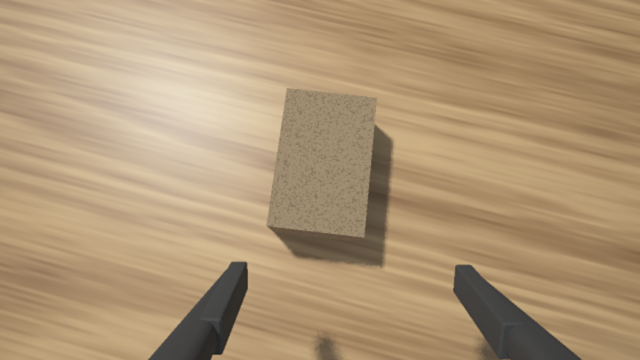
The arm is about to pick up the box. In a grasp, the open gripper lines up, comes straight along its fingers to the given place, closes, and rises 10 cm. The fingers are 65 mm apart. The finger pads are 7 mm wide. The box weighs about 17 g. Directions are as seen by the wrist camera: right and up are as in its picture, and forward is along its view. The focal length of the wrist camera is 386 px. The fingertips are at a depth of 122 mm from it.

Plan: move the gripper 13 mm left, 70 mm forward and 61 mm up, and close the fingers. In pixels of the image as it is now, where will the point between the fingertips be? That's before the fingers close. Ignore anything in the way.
(312, 119)

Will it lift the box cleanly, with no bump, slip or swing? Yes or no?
Yes

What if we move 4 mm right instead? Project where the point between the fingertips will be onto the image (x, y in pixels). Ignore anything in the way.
(362, 276)

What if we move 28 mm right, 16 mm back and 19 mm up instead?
(456, 223)
